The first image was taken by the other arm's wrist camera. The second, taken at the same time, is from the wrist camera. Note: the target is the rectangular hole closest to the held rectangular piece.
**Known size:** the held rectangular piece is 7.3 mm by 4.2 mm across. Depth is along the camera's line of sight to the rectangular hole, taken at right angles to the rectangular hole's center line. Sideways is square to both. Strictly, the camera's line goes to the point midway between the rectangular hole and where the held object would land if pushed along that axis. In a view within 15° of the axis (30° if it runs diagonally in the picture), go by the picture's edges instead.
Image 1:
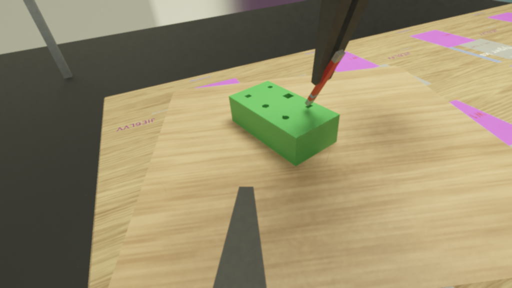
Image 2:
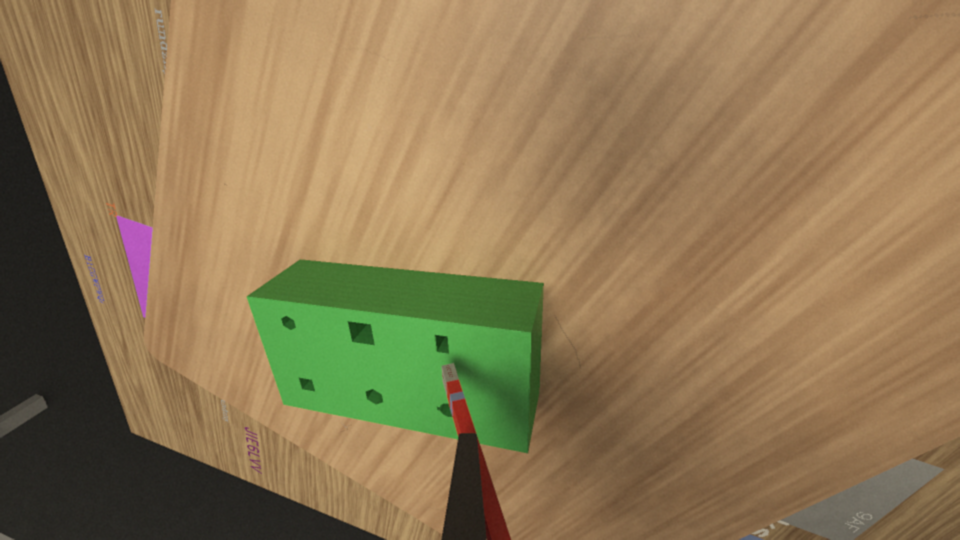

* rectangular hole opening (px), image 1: (309, 106)
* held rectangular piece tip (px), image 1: (308, 103)
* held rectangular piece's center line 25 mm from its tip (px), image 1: (318, 88)
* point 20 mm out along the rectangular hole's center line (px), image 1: (309, 88)
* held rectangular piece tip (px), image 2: (448, 372)
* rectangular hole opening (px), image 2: (441, 344)
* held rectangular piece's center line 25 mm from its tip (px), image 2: (465, 430)
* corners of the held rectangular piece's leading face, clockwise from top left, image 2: (441, 365), (453, 363), (454, 378), (442, 381)
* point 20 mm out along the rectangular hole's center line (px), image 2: (420, 383)
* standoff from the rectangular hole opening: 7.2 mm
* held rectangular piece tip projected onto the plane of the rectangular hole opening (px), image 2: (454, 358)
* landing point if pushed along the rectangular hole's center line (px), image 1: (308, 109)
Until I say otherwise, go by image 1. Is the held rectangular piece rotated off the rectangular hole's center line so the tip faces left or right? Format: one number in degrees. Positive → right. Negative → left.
-20
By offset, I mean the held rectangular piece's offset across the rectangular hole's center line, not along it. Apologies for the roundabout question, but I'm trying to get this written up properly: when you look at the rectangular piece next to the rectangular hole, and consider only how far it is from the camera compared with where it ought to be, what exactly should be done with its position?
Move it farther from the camera
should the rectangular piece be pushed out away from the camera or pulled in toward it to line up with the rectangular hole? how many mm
pushed out away from the camera, 7.1 mm
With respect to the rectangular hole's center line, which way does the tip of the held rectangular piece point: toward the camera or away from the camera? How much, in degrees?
24 deg away
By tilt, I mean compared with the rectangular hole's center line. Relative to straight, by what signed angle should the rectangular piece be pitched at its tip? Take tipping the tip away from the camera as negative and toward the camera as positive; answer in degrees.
+24°
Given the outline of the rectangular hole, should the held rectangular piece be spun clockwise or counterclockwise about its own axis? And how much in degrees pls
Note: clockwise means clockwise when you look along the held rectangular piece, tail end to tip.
2 deg counterclockwise
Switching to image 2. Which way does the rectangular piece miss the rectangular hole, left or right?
right
